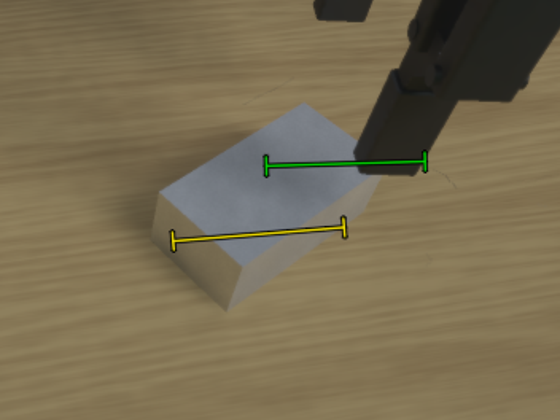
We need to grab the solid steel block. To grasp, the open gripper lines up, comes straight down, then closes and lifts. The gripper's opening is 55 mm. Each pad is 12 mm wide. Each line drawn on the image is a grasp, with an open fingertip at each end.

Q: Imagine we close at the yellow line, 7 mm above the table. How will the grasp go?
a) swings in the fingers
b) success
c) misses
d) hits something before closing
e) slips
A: d
